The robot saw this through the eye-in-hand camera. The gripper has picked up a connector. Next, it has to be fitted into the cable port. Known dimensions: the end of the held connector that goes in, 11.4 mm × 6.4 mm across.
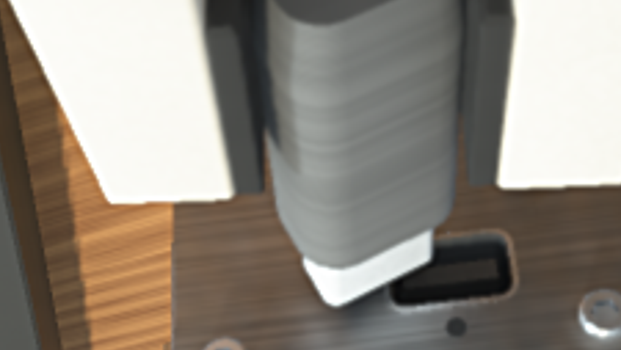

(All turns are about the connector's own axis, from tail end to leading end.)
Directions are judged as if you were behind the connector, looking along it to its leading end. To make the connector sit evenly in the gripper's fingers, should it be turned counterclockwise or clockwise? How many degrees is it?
26.7° clockwise
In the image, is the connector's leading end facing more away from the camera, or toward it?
away
